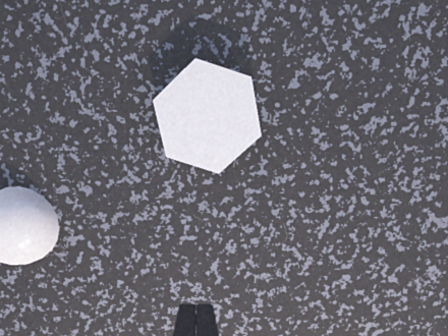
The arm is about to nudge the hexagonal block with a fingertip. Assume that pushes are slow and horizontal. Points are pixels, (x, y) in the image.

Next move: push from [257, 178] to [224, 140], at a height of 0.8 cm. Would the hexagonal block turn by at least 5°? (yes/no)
no
